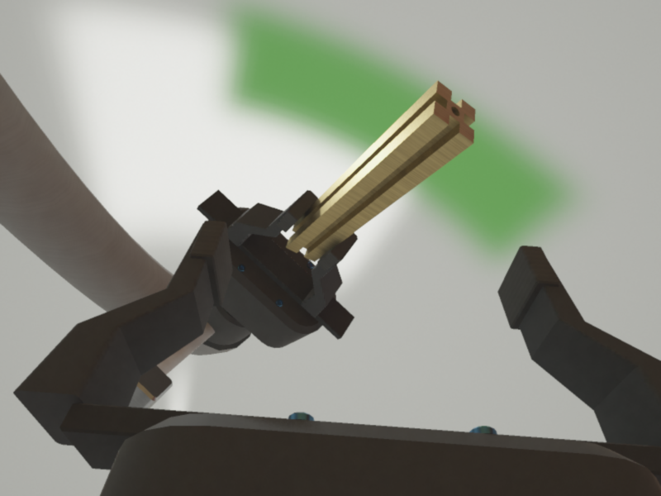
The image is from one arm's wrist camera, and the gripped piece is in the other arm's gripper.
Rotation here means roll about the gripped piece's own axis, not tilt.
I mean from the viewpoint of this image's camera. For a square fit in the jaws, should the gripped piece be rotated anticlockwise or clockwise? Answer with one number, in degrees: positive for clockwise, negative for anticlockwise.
19.7

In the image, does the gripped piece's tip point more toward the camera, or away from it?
Toward

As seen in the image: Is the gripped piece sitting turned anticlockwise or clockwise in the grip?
Anticlockwise
